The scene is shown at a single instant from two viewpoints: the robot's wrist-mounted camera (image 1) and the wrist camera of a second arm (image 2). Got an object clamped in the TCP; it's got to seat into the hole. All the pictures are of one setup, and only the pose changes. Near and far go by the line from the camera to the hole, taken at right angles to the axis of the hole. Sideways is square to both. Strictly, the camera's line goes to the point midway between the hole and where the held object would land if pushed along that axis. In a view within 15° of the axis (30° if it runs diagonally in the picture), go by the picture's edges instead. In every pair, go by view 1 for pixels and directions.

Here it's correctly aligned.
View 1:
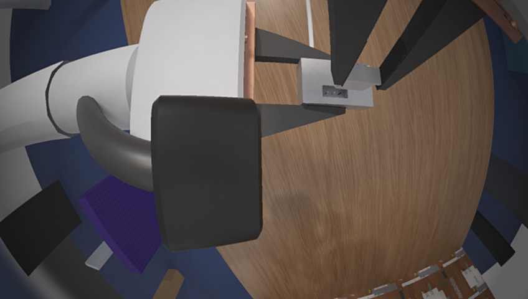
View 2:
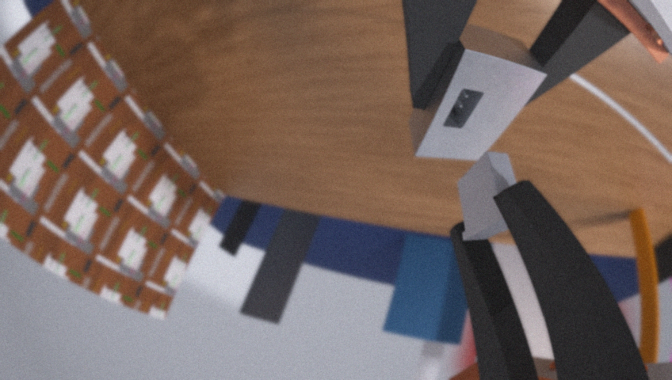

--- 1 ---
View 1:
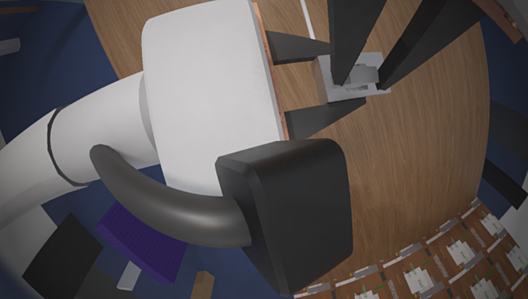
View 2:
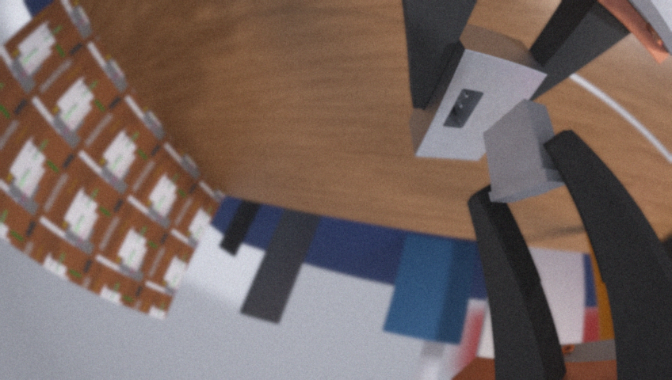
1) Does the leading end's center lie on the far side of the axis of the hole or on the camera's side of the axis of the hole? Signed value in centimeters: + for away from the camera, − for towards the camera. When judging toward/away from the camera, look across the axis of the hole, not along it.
-1.49

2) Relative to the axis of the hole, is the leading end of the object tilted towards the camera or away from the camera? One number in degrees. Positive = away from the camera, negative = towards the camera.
-11

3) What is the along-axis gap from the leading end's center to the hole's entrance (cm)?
1.60 cm

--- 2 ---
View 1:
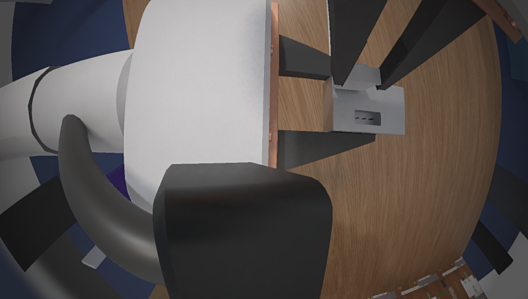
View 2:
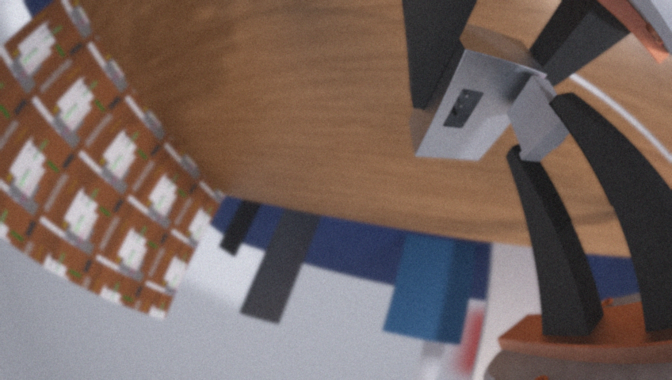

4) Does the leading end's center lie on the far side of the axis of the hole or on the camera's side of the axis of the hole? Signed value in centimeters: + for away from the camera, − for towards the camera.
-0.40

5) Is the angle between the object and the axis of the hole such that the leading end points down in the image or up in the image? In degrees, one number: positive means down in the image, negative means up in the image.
0

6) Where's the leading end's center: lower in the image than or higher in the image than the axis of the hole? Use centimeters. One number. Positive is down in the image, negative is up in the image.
-1.93

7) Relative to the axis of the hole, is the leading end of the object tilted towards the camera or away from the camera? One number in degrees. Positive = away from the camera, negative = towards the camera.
0

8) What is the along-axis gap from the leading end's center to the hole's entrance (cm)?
0.17 cm

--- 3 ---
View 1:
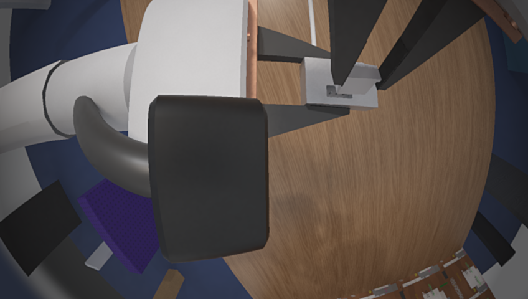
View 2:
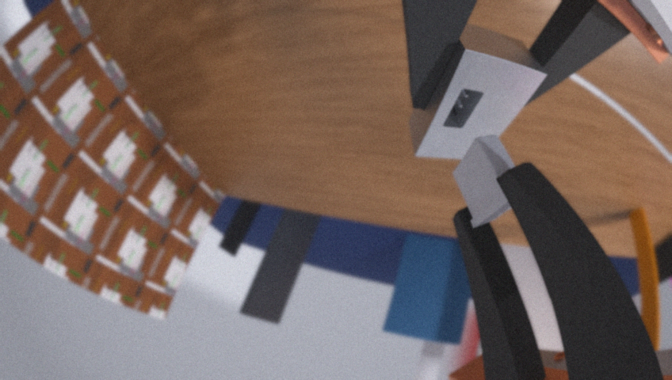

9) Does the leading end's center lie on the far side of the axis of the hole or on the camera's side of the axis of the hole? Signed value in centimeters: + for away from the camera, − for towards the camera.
-0.17

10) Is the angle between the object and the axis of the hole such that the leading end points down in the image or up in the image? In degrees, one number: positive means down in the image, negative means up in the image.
14

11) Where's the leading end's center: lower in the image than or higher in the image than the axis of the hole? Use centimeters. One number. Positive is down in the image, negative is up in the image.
0.12

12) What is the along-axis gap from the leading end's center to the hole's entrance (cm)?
1.56 cm
